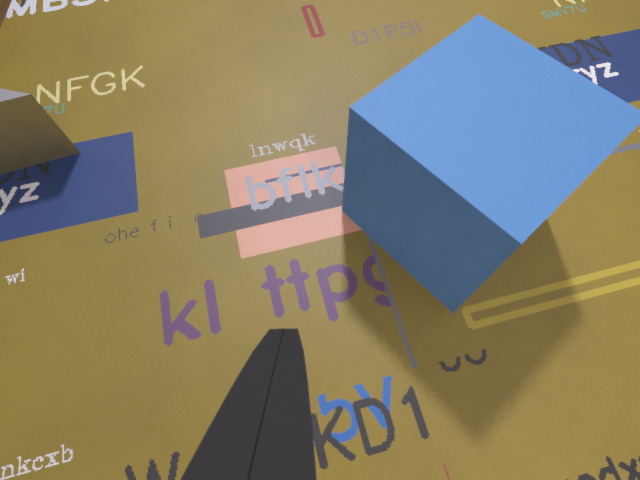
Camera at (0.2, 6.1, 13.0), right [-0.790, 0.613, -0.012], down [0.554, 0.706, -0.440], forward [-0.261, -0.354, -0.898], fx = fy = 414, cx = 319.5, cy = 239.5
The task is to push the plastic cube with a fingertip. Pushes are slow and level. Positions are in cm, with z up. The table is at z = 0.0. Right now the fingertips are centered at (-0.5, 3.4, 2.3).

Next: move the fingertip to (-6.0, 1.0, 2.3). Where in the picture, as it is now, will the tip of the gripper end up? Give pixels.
(380, 166)

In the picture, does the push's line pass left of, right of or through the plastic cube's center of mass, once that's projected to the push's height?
Left of it

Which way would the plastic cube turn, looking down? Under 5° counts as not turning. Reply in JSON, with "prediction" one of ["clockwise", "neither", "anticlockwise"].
{"prediction": "clockwise"}
